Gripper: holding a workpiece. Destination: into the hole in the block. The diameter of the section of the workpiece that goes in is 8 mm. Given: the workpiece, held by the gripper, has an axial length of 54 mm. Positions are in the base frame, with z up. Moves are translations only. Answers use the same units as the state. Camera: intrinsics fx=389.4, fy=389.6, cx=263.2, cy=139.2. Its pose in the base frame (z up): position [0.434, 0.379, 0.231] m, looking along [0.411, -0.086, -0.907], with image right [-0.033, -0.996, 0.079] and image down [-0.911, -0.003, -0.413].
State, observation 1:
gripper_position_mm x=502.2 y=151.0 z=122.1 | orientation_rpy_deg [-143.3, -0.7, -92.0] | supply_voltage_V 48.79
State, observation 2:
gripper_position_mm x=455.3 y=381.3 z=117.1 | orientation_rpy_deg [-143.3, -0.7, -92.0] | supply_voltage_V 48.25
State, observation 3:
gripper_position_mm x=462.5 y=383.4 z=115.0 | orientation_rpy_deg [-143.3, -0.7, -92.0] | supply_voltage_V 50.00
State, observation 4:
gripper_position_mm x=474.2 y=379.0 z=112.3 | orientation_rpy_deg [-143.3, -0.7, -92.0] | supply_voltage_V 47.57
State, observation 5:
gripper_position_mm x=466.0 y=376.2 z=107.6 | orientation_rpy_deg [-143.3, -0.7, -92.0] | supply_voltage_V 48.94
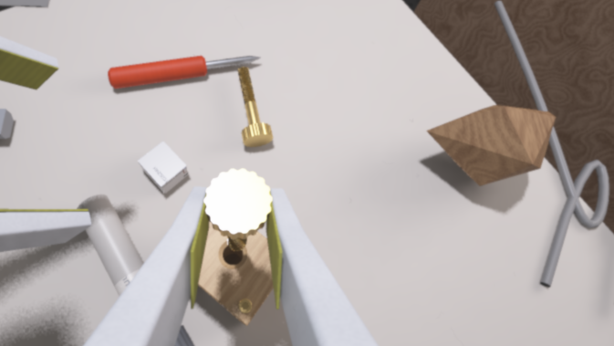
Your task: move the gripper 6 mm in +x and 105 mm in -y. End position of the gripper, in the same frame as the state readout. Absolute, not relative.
x=472.0 y=271.2 z=107.6
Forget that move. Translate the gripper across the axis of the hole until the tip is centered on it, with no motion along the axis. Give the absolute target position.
x=463.8 y=377.8 z=107.6
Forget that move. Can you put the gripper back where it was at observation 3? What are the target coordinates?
x=462.5 y=383.4 z=115.0
